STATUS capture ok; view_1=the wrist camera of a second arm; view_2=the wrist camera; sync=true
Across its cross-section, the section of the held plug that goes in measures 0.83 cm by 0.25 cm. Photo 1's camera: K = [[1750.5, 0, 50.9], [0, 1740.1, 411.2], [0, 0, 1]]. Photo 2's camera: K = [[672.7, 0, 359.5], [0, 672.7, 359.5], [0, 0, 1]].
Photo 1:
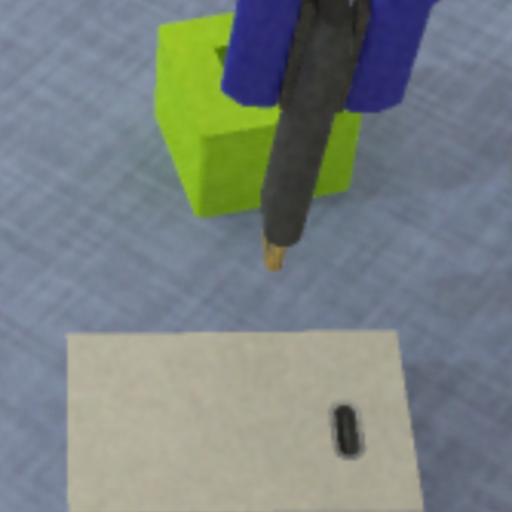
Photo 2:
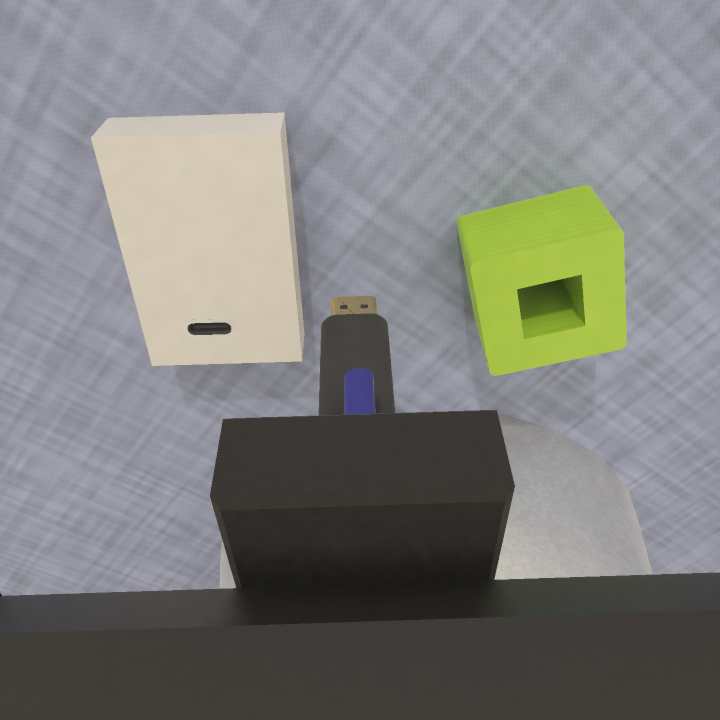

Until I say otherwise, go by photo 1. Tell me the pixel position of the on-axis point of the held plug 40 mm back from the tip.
[325, 40]

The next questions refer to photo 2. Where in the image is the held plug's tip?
[353, 300]

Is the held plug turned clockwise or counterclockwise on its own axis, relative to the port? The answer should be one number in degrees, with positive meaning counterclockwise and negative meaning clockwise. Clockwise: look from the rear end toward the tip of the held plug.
0.0

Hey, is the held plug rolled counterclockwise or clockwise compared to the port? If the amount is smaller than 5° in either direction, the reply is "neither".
neither

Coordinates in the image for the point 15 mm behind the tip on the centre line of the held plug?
[355, 355]

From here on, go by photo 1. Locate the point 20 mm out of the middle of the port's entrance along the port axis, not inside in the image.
[365, 338]

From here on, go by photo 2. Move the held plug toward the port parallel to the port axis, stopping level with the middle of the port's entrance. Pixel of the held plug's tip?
[353, 287]

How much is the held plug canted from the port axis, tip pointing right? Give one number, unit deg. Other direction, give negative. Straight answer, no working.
-1.2

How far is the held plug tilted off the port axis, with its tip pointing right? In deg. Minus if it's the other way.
-1.2

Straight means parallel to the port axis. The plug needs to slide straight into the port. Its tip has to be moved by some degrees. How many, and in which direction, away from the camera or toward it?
5.0 degrees, away from the camera.

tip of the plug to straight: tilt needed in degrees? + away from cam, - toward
+5.0°

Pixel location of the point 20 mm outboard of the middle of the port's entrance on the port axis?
[191, 394]

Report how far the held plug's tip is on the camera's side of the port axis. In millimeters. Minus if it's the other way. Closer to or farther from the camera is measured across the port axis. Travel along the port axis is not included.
14.3

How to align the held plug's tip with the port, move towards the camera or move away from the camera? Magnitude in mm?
away, 14.3 mm

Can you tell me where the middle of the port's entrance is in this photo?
[209, 328]

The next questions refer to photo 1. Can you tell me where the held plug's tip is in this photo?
[271, 251]

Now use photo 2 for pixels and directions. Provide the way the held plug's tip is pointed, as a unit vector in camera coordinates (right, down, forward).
[-0.02, -0.68, 0.74]

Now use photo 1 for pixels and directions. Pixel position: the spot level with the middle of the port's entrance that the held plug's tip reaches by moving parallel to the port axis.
[268, 273]

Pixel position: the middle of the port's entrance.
[347, 430]

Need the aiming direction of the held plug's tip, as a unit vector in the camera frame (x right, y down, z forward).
[-0.07, 0.60, 0.80]

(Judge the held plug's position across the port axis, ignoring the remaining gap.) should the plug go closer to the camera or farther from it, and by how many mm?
closer to the camera, 26.2 mm

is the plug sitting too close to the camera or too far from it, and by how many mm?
too far from the camera, 26.2 mm

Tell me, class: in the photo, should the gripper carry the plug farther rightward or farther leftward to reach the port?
It should carry it farther rightward.
